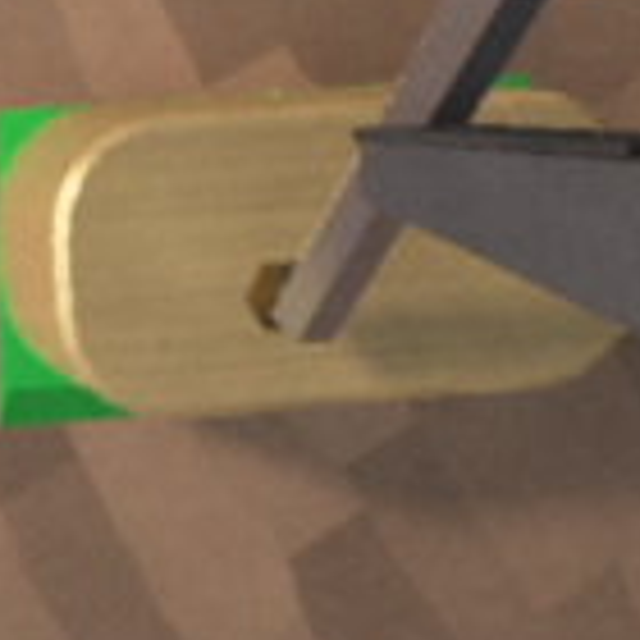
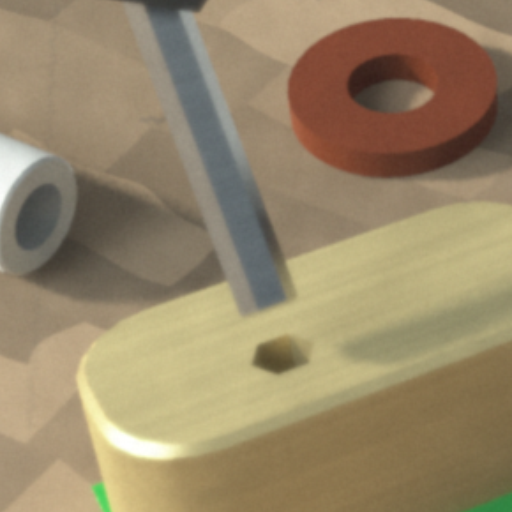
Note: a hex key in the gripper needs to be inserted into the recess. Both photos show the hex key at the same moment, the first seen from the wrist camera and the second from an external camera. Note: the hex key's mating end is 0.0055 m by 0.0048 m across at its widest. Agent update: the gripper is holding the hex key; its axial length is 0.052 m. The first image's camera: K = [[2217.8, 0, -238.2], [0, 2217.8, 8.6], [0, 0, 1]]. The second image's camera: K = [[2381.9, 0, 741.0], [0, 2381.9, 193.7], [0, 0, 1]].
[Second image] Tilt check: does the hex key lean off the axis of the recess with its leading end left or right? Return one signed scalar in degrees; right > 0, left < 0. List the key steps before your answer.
Leading end at (270, 308)
20 mm back along its center line: (192, 101)
If it were straight, that would be at (232, 124)
The difference has a component of 35.4 px left
At about 11.58 px/mm, that's 35.4 / 11.58 = 3.1 mm
Its back end leans asin(3.1 / 20) = 9° that way, so its leading end points right
Final answer: 9
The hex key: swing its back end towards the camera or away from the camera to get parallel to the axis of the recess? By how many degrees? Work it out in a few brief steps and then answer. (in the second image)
If it were straight, the hex key would be seen about 54° from end-on
It's seen about 87° from end-on
Its back end leans 87 - 54 = 33° away from the camera, so its leading end points towards the camera
Final answer: towards, 33°
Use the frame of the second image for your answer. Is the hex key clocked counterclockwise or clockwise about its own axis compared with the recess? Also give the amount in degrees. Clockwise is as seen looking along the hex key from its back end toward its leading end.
clockwise, 3°
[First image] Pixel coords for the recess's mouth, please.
(282, 296)
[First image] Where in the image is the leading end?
(306, 315)
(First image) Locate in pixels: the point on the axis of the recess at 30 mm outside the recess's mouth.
(454, 356)
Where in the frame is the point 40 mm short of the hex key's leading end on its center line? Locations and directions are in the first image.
(480, 20)
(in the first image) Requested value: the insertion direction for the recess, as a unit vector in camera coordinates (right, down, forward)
[-0.13, 0.00, 0.99]
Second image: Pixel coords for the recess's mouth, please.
(282, 354)
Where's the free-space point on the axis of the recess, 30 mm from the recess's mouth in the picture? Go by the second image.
(226, 78)
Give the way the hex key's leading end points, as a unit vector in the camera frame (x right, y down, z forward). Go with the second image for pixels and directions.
[0.34, 0.94, 0.07]
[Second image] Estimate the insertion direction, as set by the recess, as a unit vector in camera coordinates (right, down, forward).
[0.05, 0.82, 0.57]
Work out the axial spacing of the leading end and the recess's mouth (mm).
5.8 mm
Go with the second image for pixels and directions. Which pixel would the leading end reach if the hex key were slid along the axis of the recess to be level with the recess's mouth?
(281, 359)
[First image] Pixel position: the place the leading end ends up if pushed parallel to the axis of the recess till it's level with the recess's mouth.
(278, 305)
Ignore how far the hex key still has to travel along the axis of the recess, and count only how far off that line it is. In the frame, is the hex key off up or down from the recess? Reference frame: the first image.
down
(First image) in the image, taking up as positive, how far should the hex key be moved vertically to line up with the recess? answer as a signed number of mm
+0.7 mm
